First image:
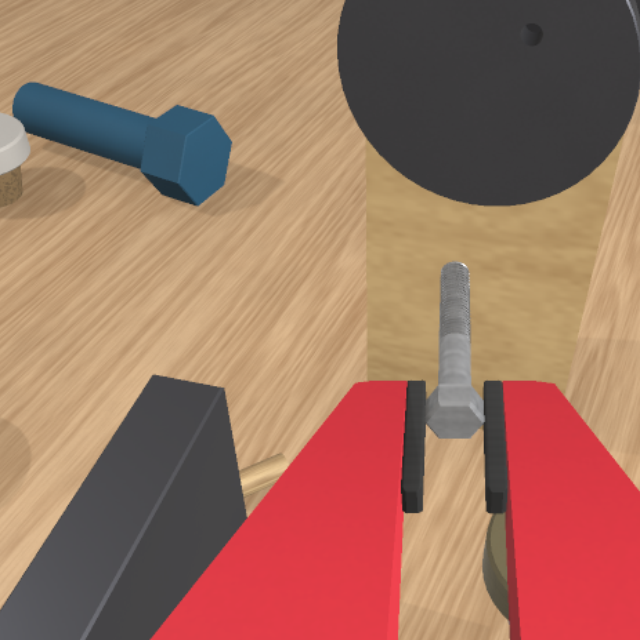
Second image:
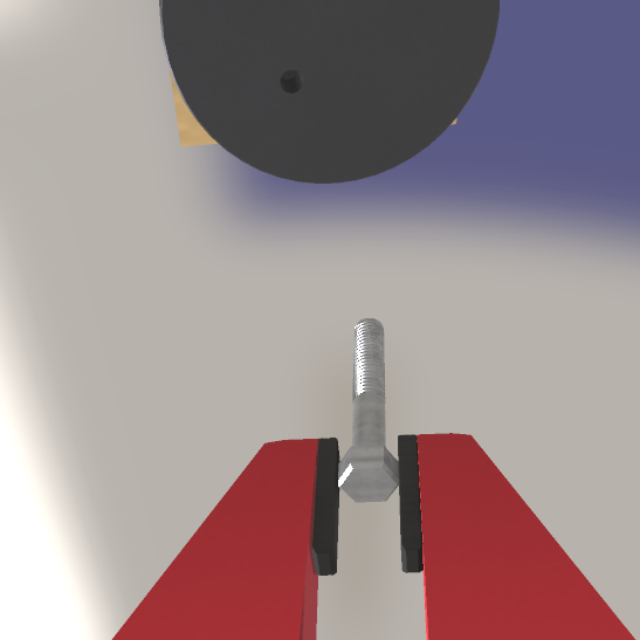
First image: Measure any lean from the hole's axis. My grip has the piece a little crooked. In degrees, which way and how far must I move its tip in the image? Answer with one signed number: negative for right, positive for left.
-10°

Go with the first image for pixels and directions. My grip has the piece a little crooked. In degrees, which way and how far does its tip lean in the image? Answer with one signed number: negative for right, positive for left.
10°
